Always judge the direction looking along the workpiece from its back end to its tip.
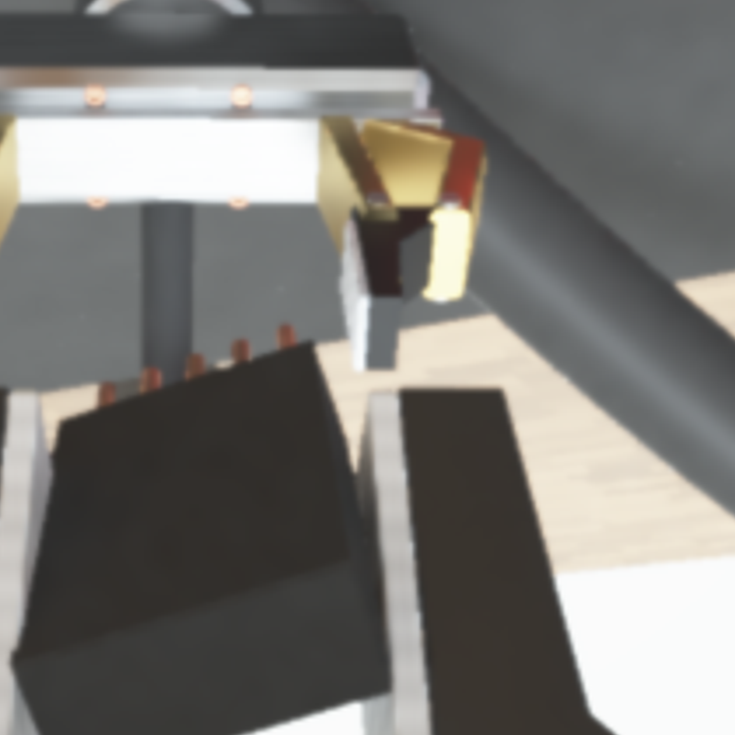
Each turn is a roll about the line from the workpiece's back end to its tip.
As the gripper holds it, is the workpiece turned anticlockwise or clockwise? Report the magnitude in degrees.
anticlockwise, 19°
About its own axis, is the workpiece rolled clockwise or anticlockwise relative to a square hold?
anticlockwise
